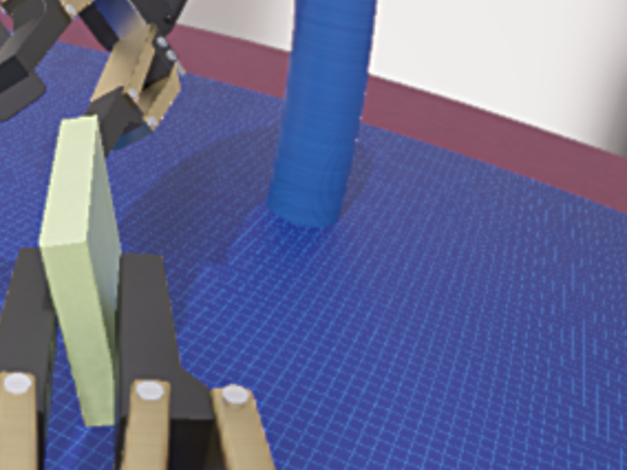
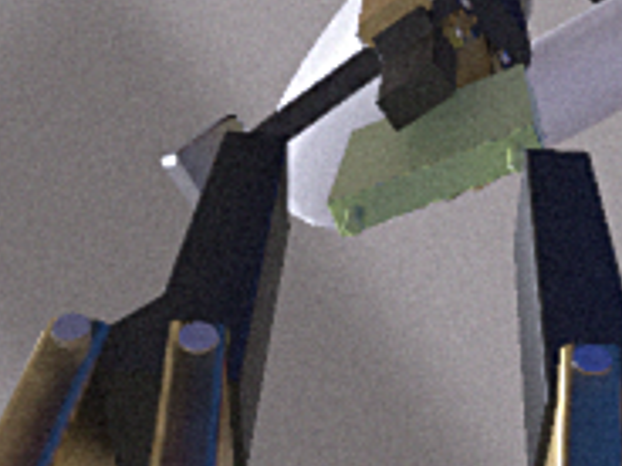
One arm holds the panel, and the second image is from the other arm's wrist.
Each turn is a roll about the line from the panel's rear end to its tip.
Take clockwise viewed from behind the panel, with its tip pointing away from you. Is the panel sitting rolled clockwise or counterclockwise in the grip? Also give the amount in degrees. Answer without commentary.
counterclockwise, 13°
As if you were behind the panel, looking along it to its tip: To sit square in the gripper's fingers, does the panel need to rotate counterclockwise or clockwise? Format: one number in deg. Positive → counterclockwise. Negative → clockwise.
-13
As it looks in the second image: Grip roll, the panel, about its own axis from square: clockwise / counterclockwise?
clockwise
